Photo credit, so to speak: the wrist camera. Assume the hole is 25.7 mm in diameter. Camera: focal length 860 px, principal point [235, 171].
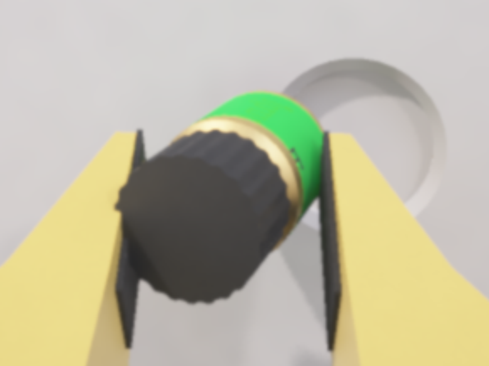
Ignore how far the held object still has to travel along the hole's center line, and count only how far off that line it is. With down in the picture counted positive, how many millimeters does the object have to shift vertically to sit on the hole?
0.8 mm

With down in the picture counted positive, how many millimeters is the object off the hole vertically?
-0.8 mm

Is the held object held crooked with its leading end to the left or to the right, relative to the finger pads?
Right

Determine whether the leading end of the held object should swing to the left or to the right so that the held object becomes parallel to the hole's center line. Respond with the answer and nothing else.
Left

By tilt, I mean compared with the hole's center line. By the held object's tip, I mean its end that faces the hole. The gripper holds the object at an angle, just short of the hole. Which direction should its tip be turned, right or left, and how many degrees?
Left, 8 degrees

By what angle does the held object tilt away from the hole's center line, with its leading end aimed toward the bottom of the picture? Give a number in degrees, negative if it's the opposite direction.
-5

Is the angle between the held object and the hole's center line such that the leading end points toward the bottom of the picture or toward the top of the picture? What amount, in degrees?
5° up
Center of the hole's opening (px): [352, 150]
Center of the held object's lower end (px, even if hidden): [269, 151]
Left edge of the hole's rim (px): [274, 146]
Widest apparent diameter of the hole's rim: 160 px
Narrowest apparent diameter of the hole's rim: 154 px
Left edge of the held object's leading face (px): [220, 147]
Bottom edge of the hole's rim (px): [350, 226]
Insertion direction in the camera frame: [0.20, -0.22, 0.95]
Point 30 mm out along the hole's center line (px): [336, 196]
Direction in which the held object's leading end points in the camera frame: [0.33, -0.30, 0.89]
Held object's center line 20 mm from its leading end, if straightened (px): [245, 181]
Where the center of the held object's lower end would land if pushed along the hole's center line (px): [277, 142]
